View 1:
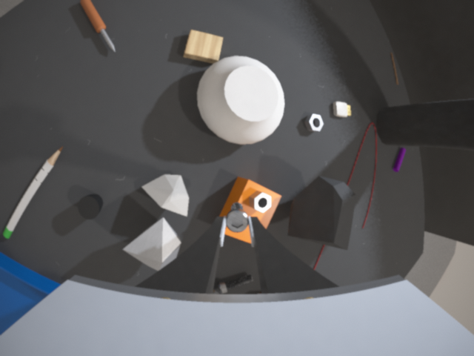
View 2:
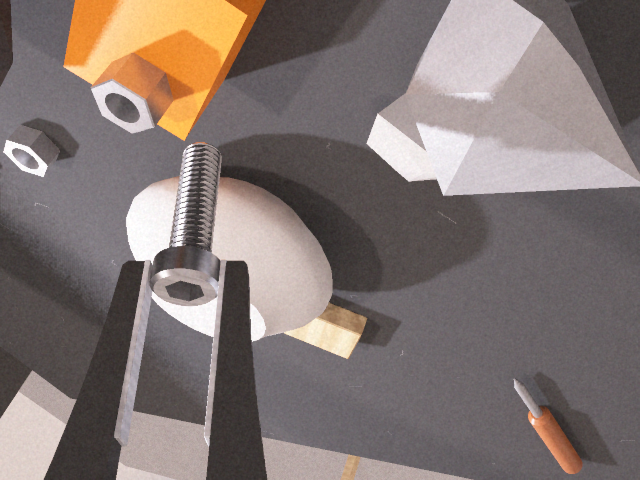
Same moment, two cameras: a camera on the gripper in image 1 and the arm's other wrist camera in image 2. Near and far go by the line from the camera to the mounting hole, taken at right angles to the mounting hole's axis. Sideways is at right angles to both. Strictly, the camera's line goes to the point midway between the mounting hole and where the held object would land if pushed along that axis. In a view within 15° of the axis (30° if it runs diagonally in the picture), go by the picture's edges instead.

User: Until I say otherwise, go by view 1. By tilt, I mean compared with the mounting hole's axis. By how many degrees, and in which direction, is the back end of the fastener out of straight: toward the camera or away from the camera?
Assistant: 17°, toward the camera
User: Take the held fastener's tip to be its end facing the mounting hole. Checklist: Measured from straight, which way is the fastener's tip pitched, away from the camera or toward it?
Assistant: The tip is pitched 17° away from the camera.
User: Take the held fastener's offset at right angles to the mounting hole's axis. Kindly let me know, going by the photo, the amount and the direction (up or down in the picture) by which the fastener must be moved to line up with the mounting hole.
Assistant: Up, 14.8 mm
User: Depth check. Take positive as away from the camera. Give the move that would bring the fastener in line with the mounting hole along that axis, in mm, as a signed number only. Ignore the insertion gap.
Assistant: +24.1
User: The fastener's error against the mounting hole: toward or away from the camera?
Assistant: Toward
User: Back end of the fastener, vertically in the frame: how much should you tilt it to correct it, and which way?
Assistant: 10°, up
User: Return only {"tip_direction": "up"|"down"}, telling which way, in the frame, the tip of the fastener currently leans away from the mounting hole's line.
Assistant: {"tip_direction": "up"}
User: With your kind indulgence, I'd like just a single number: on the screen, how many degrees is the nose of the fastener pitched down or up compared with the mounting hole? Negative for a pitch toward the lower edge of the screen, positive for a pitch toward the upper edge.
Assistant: +10°
